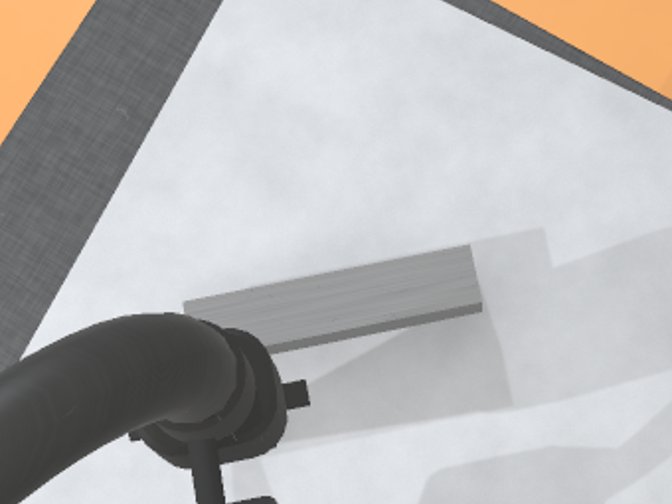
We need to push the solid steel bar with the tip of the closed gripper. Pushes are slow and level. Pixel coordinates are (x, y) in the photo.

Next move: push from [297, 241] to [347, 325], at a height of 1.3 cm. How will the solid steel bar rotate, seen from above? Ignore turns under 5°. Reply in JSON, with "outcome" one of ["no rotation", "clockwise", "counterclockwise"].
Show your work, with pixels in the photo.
In the photo, it goes mostly down.
The center of mass is at [334, 307].
The push's line passes through the center of mass.
Pushing down, through the center of mass, slides it with almost no turn.
Answer: {"outcome": "no rotation"}
